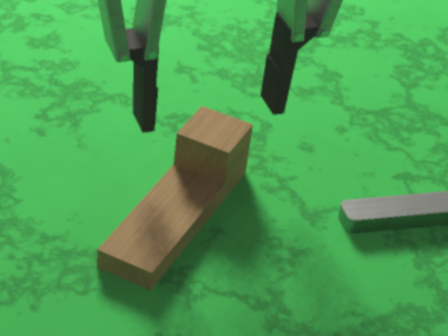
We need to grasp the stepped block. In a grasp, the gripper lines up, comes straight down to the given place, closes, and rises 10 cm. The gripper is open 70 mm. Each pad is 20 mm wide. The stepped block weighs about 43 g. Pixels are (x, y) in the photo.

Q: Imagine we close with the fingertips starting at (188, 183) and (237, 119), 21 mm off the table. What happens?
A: It's held firmly, and lifts cleanly.
